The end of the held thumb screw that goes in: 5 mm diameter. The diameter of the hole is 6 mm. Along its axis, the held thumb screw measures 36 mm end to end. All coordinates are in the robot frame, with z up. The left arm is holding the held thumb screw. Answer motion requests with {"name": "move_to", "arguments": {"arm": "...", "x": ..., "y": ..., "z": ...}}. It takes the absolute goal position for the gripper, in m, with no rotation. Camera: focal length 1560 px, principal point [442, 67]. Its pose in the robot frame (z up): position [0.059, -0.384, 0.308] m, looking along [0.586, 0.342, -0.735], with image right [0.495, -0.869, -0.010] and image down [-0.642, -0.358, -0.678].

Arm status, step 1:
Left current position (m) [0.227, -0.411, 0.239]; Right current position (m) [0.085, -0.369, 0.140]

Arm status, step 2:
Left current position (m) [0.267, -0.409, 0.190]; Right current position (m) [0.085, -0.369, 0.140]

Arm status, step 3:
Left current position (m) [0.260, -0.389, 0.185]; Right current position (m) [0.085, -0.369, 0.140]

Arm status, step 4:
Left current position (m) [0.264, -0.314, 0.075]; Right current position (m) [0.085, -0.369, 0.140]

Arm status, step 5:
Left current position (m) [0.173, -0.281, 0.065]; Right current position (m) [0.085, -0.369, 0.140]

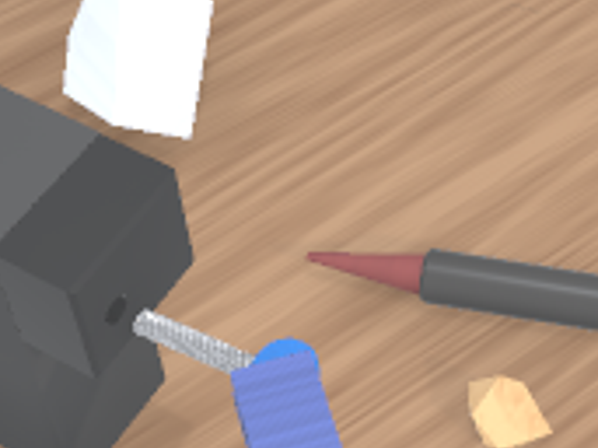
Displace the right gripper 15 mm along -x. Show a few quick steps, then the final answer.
Now at [0.085, -0.369, 0.140]
Move by [-0.015, 0.000, 0.000]
x: 0.085 - 0.015 = 0.070
y: -0.369 + 0.000 = -0.369
z: 0.140 + 0.000 = 0.140
Answer: {"name": "move_to", "arguments": {"arm": "right", "x": 0.070, "y": -0.369, "z": 0.140}}
